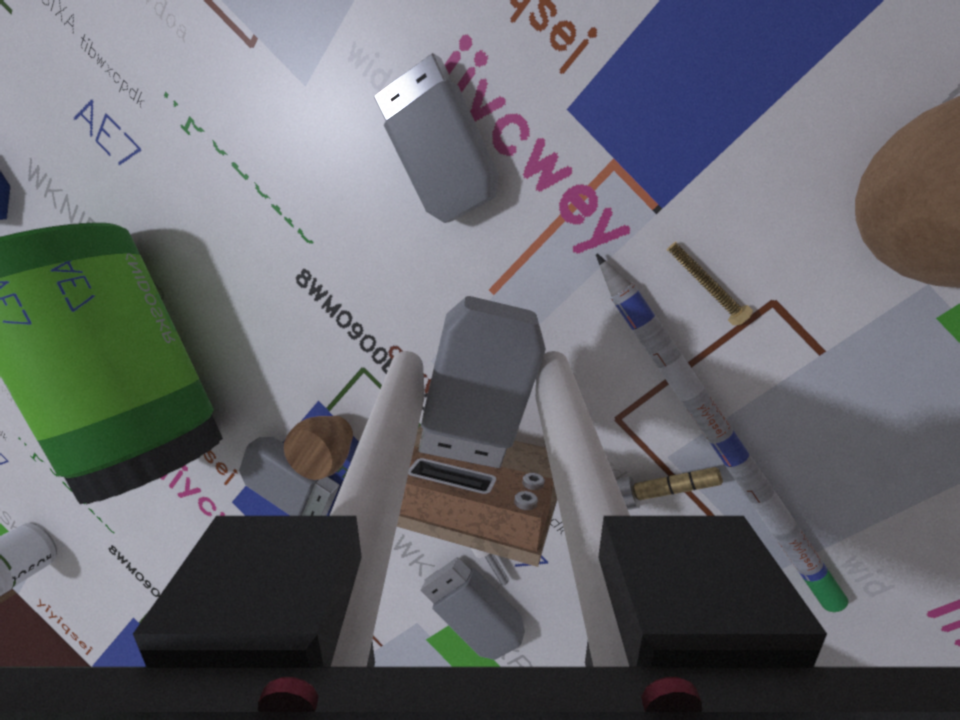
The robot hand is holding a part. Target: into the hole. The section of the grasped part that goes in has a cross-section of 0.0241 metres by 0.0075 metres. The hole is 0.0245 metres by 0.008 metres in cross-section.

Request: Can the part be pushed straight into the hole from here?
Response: No. Tilt the part's back end 10° left and 7° to the far side, pivoting on its tip. Twist it 18° clockwise, as seen from its back end. Move the part 2.2 mm left and 4.7 mm to the far side. Then push it straight in.
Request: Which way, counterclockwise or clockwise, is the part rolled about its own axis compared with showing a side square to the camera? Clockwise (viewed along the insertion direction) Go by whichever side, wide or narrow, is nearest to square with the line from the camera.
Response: counterclockwise
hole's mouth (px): [451, 475]
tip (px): [460, 452]
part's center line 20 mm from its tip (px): [476, 395]
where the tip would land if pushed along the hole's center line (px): [458, 484]
